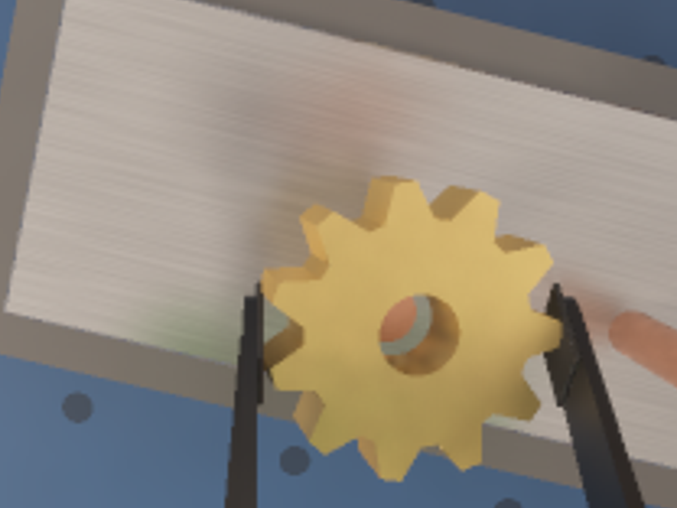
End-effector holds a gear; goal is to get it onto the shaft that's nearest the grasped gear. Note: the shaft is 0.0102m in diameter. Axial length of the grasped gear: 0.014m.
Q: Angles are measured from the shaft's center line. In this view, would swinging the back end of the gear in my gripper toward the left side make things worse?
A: No
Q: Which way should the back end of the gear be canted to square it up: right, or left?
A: It should be canted left.
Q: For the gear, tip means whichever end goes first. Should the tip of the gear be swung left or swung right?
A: It should be swung right.
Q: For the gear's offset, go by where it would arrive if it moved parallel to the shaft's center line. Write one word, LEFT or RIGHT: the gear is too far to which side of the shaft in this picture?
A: RIGHT
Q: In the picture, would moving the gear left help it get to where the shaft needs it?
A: Yes
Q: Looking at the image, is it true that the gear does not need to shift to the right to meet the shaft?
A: Yes
